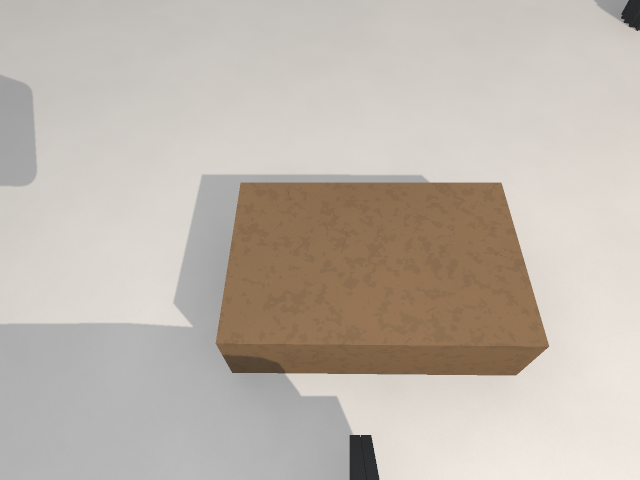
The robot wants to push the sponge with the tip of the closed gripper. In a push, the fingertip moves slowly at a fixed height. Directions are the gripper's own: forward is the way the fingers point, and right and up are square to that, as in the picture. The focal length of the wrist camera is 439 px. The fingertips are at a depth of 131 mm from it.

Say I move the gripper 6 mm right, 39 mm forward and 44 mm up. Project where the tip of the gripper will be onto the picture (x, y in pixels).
(367, 290)

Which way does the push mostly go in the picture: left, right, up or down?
up

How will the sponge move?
It slides along with almost no turn.
